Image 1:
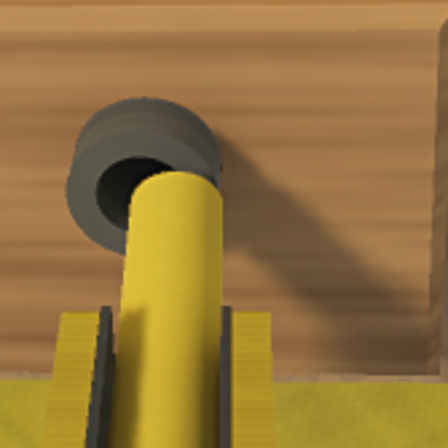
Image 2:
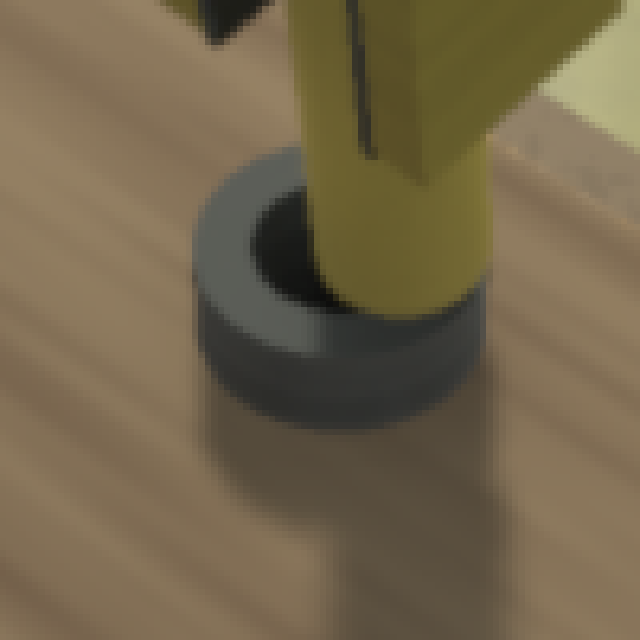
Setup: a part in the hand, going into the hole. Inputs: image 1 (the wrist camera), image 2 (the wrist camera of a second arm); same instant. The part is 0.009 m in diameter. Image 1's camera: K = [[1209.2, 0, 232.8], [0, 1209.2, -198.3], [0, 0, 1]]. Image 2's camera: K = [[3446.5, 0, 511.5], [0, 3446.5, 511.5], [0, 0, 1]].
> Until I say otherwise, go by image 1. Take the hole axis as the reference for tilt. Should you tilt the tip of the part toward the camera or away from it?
away

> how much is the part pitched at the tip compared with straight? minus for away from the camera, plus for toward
+7°

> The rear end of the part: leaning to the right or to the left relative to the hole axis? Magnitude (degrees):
Right, 3°

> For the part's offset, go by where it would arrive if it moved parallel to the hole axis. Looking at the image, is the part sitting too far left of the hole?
No

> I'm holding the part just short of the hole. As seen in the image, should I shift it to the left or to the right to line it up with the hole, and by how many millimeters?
To the left, 4 mm

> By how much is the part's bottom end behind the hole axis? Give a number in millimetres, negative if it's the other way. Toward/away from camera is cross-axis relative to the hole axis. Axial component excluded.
-1

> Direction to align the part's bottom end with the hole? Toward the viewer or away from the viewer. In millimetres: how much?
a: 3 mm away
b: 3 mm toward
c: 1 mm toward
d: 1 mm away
d
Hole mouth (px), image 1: (141, 195)
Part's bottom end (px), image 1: (176, 206)
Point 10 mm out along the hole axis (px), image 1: (130, 266)
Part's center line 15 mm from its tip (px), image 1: (169, 337)
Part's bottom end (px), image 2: (403, 243)
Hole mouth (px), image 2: (340, 245)
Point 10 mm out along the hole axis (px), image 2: (340, 105)
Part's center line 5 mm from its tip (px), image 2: (398, 183)
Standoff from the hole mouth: 2 mm
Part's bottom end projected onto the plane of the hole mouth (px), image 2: (403, 274)
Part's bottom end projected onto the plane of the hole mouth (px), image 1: (178, 190)
